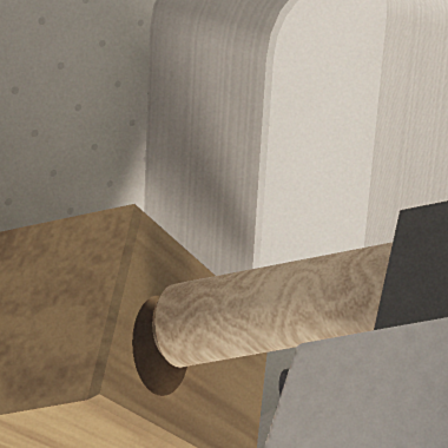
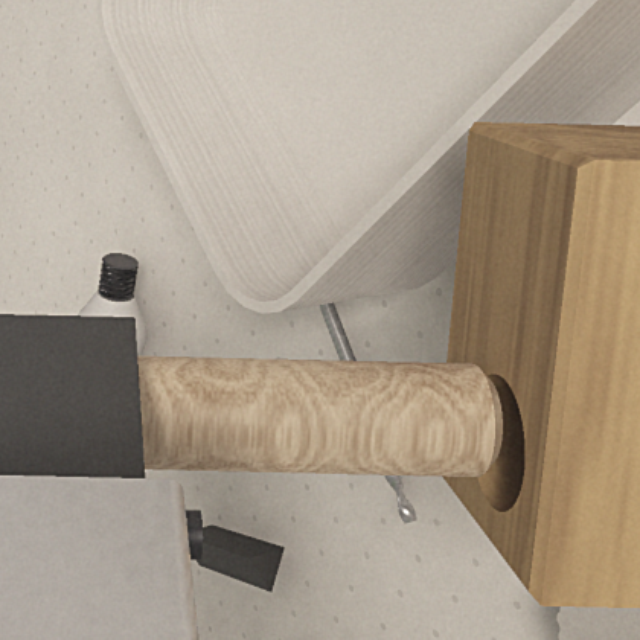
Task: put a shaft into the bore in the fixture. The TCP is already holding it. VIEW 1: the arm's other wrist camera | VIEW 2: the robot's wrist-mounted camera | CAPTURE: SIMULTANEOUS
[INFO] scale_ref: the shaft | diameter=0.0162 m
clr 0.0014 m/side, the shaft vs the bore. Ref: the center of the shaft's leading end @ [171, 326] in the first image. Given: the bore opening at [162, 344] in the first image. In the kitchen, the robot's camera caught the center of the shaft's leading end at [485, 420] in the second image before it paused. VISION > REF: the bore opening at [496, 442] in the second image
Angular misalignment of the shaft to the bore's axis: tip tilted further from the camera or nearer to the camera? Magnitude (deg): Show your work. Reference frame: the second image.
If it were straight, the shaft would be seen about 69° from end-on
It's seen about 69° from end-on
Its tail end leans 69 - 69 = 0°
Final answer: 0°
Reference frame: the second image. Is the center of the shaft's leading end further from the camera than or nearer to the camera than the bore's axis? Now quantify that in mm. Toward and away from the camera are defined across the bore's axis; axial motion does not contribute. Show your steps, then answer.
The second image: tip at [485, 420], bore at [496, 442]
The first image: tip at [171, 326], bore at [162, 344]
Let g be the gap along the axis, d the offset away from the second image's camera, and s the offset downward in the second image
s ≈ -3.0 mm
In the second image it looks 1.4 mm out along the axis: 0.93 g + 0.37 d = 1.4
In the first image it looks -3.2 mm across the axis (down is positive): -1.0 d - 0.08 s = -3.2
Solving: g = 0.1 mm, d = 3.4 mm
Final answer: 3.4 mm further
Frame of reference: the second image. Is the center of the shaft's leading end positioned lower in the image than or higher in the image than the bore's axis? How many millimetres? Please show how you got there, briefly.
Tip at [485, 420], bore at [496, 442]
Gap along the axis ≈ 0.1 mm
Pushed straight in, it lands at [486, 420]
Its miss has a component of 21.7 px toward the top of the picture
Scale that way ≈ 7.15 px/mm
Offset = 21.7 / 7.15 = 3.0 mm
Final answer: 3.0 mm higher
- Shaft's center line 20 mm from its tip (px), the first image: [264, 309]
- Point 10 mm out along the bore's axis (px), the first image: [209, 336]
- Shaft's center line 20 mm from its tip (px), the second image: [347, 416]
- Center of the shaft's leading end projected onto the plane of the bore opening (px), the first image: [170, 326]
